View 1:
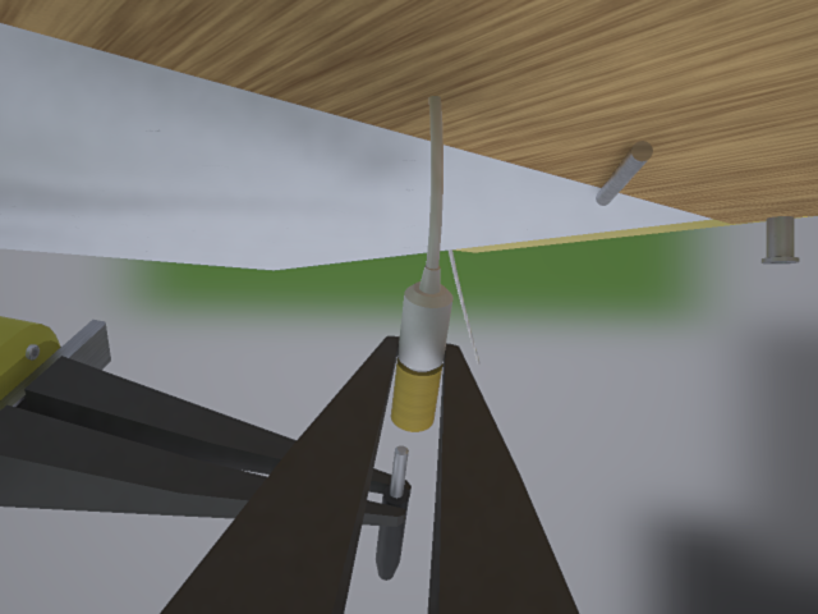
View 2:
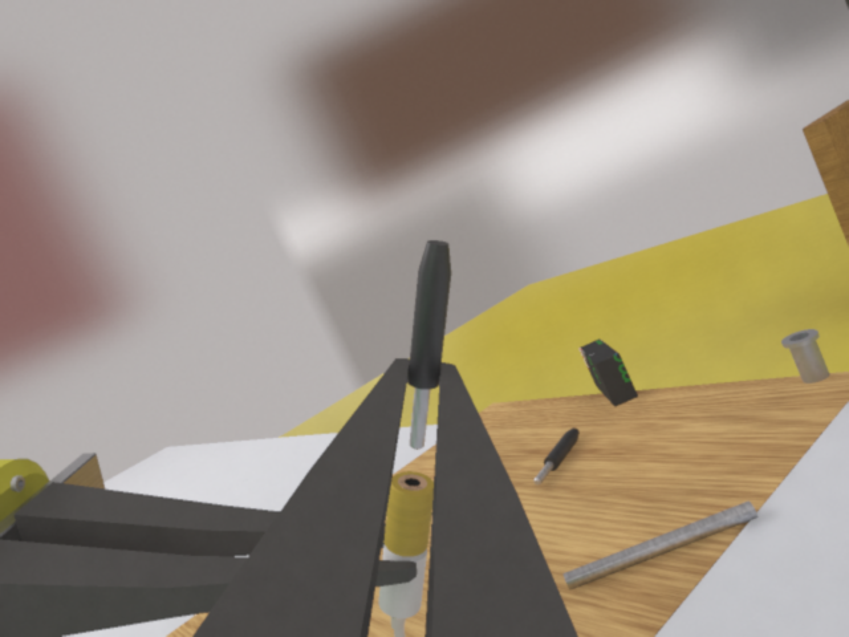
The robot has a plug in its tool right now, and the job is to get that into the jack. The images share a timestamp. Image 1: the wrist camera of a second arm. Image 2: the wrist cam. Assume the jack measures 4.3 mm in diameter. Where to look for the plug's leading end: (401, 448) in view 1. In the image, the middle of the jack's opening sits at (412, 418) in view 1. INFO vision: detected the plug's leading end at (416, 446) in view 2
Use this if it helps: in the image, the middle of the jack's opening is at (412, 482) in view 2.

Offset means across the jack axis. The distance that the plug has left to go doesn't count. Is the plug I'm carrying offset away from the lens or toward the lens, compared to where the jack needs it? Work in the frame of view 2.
It's offset toward the lens.
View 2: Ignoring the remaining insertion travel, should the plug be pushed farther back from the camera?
Yes.
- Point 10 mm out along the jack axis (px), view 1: (408, 446)
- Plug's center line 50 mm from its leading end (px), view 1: (387, 565)
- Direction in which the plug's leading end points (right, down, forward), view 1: [0.10, -0.86, -0.50]
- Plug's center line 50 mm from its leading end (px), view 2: (436, 258)
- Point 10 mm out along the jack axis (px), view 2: (416, 449)
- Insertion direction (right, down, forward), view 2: [-0.10, 0.95, 0.31]
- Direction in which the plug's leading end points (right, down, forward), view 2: [-0.10, 0.95, 0.31]
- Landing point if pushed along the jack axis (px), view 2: (412, 486)
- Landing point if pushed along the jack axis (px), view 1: (406, 417)
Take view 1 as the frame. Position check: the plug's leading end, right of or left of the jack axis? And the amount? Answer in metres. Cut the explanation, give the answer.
Left, 0.0018 m
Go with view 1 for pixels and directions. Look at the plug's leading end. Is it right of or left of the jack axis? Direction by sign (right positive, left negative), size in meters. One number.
-0.0018
